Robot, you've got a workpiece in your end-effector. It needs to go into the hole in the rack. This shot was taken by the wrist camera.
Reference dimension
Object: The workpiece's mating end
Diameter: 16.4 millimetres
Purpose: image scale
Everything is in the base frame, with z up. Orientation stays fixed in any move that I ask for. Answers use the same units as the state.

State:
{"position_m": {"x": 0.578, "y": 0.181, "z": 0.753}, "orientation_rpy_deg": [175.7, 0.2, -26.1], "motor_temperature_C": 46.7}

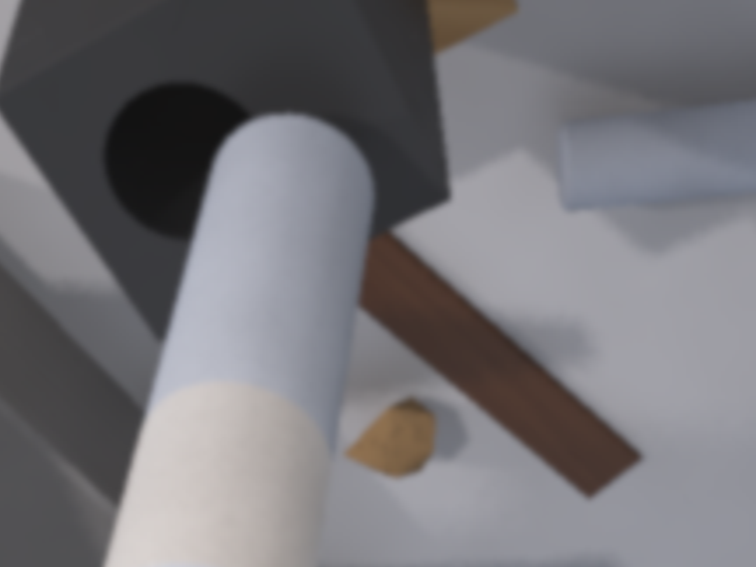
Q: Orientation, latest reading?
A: [175.7, 0.2, -26.1]
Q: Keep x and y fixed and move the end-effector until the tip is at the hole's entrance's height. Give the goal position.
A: {"x": 0.578, "y": 0.181, "z": 0.748}
